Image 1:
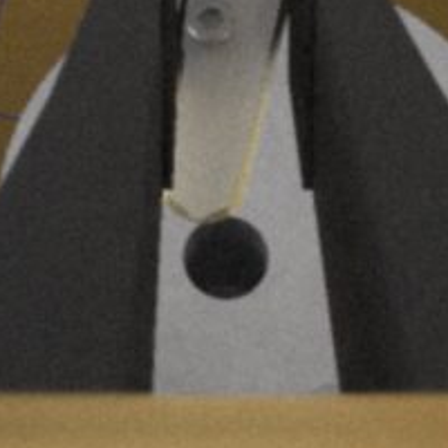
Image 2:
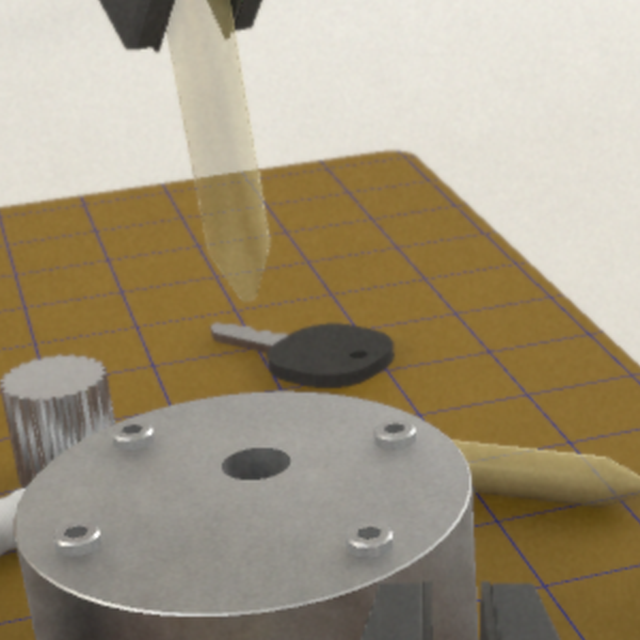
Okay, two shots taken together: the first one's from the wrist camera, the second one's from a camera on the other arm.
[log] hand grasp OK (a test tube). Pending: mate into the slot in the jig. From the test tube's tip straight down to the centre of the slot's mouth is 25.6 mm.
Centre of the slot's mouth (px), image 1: [225, 257]
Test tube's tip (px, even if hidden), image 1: [198, 209]
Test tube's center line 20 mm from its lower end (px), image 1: [210, 137]
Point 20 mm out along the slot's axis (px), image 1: [227, 198]
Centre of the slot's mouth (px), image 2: [256, 463]
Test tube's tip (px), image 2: [248, 298]
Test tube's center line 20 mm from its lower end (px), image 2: [225, 171]
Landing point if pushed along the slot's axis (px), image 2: [265, 449]
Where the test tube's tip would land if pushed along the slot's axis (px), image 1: [198, 284]

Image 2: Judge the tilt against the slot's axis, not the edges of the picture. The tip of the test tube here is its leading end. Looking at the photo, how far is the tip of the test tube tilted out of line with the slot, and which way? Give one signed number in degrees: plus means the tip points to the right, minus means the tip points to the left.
3°

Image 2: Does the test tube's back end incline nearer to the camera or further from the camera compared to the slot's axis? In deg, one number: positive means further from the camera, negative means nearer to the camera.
-2

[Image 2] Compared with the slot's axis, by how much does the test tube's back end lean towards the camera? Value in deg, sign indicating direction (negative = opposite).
2

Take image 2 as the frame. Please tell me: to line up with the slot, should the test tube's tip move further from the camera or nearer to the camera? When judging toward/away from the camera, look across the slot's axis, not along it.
Nearer

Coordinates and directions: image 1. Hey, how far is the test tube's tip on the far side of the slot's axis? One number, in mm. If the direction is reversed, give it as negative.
-3.5

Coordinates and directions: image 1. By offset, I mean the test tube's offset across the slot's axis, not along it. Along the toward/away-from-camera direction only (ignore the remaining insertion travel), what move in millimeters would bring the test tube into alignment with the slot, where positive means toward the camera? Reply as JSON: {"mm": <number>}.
{"mm": -3.5}
